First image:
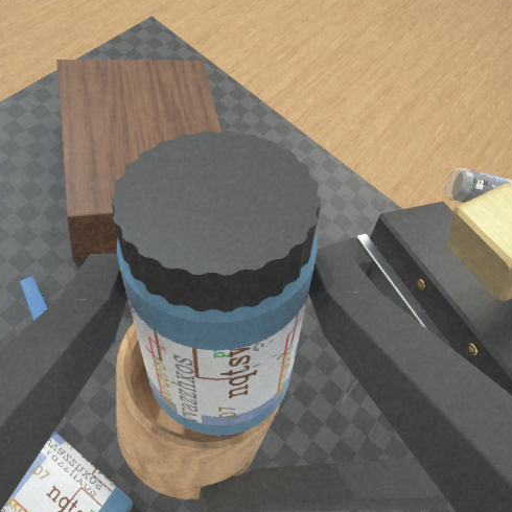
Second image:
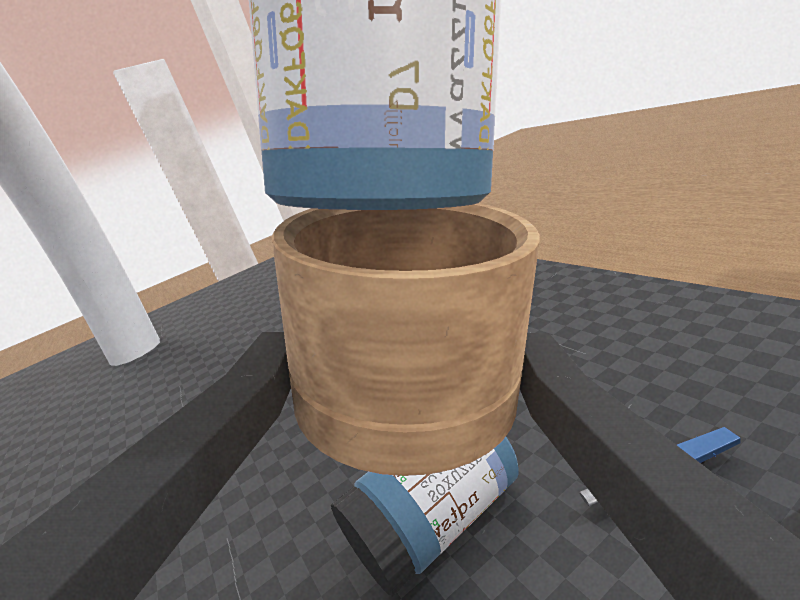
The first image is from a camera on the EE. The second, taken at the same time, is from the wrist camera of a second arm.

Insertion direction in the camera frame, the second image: [0.00, 0.90, 0.43]
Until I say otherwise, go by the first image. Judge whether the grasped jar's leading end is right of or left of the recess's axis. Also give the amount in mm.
Right, 5.6 mm
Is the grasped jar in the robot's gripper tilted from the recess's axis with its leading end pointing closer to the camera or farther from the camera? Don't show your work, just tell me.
Farther
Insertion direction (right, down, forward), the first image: [-0.13, 0.72, 0.68]
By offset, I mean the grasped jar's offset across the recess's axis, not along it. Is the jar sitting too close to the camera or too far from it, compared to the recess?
Too close
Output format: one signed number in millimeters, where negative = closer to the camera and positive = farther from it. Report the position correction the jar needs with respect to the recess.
3.1
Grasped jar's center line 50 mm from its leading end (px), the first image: (217, 271)
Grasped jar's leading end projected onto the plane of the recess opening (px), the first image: (216, 375)
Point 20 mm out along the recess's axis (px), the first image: (209, 329)
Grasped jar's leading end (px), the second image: (379, 200)
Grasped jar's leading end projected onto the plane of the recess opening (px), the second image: (379, 230)
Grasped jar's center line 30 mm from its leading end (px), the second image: (376, 40)
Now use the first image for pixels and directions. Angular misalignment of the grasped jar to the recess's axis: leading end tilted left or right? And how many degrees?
Right, 7.9°
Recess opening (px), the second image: (405, 226)
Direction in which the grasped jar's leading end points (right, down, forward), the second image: [0.00, 0.96, 0.28]
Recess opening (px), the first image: (202, 362)
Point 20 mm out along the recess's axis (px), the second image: (405, 130)
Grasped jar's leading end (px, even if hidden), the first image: (219, 365)
